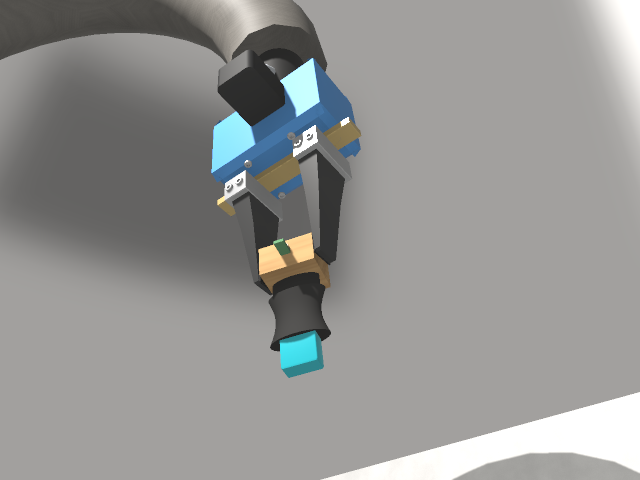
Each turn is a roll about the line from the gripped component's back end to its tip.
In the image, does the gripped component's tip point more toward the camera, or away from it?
Toward
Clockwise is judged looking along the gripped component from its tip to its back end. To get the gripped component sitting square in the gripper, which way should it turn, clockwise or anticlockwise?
Anticlockwise
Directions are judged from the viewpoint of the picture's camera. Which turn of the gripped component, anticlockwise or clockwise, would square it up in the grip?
Anticlockwise
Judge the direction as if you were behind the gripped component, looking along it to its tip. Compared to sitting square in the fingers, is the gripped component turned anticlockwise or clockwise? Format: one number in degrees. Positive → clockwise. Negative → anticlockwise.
-15.6
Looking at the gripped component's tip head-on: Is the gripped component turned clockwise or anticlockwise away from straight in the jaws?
Clockwise
